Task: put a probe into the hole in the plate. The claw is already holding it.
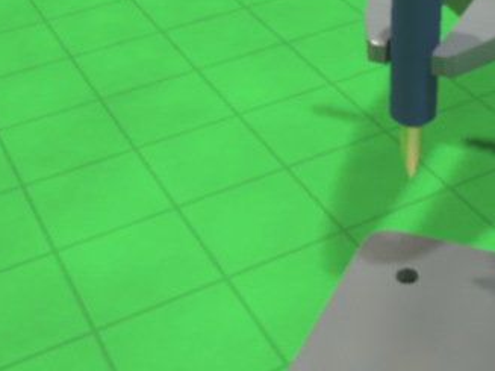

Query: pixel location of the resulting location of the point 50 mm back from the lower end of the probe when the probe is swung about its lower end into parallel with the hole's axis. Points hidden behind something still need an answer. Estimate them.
(409, 17)
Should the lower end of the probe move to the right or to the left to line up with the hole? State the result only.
left
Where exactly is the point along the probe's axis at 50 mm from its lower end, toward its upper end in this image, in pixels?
(416, 18)
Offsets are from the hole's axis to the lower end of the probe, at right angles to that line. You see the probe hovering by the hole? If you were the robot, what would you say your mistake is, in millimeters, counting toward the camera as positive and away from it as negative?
-3 mm
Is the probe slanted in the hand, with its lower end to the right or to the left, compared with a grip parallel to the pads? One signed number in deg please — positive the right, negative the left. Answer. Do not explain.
-2
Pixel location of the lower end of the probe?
(410, 177)
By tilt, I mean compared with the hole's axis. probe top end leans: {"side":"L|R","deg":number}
{"side":"R","deg":2}
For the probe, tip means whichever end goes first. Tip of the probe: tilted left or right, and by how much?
Left by 2°
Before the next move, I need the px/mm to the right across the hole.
3.3
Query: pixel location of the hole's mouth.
(407, 275)
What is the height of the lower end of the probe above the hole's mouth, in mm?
34 mm
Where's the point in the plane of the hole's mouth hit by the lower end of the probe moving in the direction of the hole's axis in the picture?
(411, 267)
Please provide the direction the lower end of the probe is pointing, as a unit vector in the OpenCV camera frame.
[0.01, 0.81, 0.59]
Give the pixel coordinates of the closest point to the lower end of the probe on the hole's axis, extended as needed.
(406, 184)
